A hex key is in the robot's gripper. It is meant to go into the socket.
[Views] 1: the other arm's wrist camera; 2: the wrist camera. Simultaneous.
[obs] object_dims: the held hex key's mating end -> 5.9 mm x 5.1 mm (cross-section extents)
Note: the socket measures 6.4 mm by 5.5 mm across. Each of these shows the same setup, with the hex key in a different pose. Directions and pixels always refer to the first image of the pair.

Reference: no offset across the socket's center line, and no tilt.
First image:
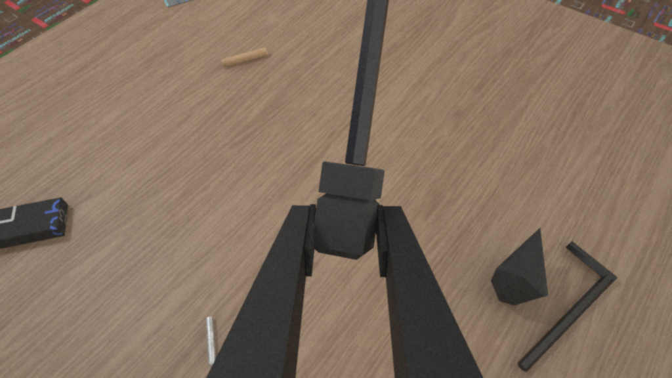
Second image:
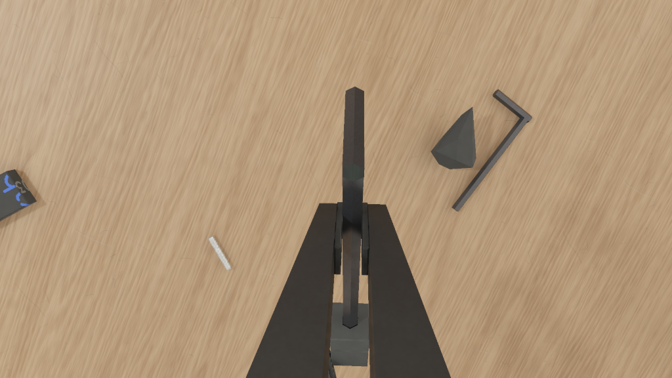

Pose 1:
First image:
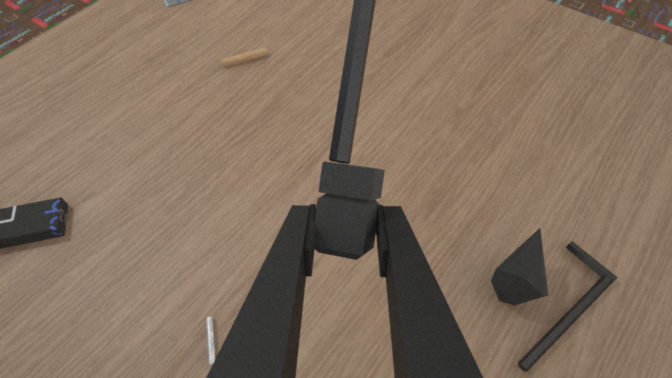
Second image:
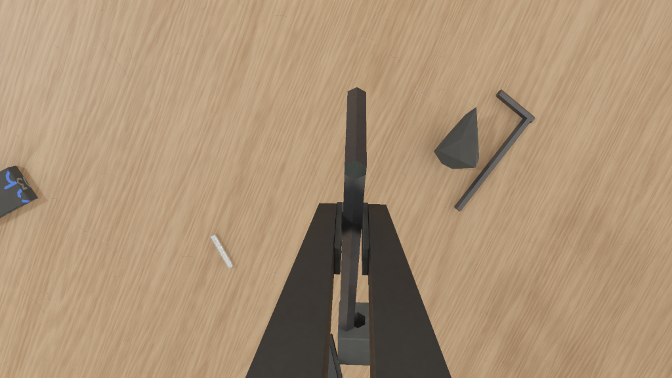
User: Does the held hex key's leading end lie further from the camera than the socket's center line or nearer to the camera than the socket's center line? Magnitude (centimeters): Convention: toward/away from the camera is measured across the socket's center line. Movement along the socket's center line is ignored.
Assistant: 0.10 cm nearer
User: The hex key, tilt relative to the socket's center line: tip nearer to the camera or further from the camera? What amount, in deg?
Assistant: 1.7° nearer
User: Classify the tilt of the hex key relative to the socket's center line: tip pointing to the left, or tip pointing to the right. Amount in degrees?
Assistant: 1.1° left
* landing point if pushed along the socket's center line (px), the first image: [339, 163]
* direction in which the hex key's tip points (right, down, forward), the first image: [-0.16, 0.99, 0.02]
